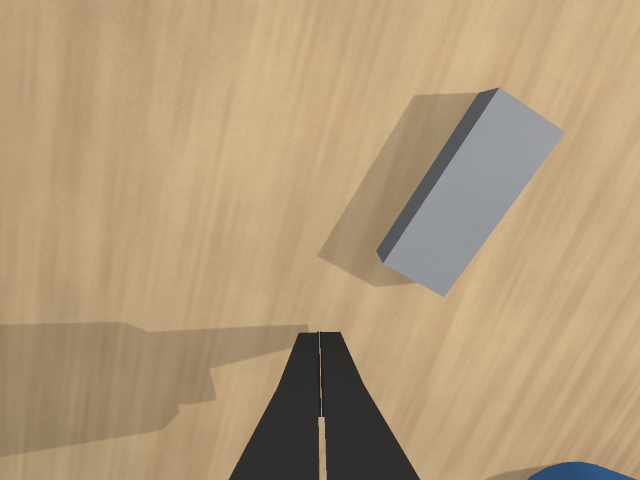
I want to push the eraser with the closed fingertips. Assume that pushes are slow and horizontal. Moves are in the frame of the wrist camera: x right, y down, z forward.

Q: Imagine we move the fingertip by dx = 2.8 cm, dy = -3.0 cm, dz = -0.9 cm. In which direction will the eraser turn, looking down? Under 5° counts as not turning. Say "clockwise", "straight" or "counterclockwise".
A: straight
